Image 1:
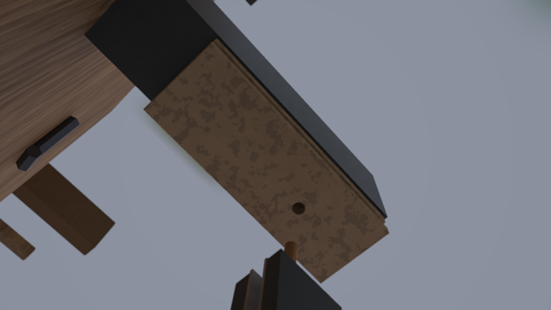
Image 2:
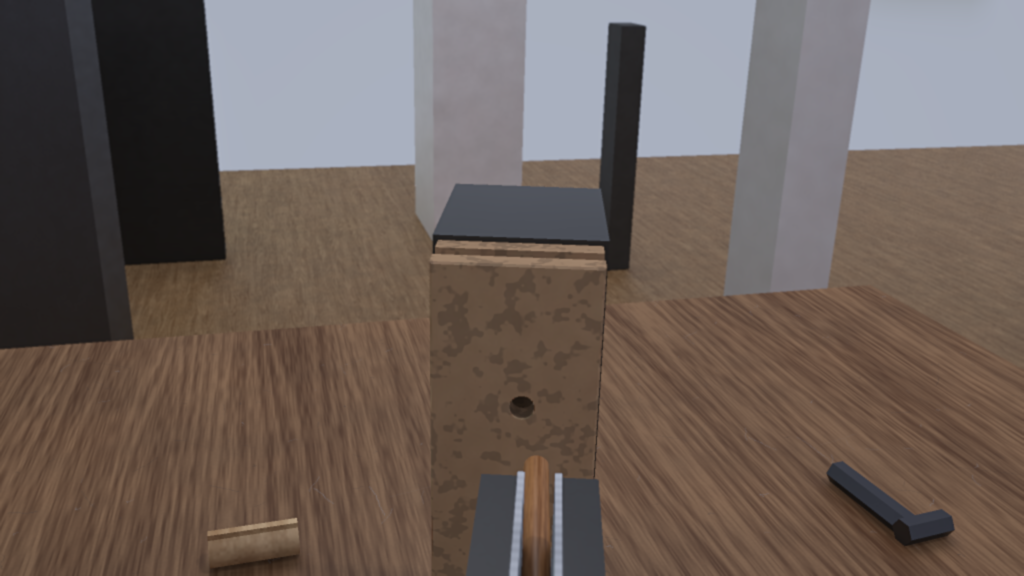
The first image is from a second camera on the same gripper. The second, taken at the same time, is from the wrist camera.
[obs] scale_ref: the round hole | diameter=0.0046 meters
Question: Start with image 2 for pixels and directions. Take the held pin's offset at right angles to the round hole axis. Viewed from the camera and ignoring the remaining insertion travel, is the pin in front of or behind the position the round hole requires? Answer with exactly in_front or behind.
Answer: in_front
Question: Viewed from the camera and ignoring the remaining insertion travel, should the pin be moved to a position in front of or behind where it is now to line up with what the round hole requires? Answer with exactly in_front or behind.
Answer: behind
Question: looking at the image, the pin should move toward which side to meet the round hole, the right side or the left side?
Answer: the left side
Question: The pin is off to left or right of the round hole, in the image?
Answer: Right
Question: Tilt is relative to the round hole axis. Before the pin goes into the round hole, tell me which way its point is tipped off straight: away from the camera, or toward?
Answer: Toward
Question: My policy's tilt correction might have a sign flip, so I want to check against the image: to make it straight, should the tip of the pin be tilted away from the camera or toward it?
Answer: The tip should be tilted away from the camera.
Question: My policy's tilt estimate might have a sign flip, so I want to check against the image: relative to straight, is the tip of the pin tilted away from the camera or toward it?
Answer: The tip is tilted toward the camera.
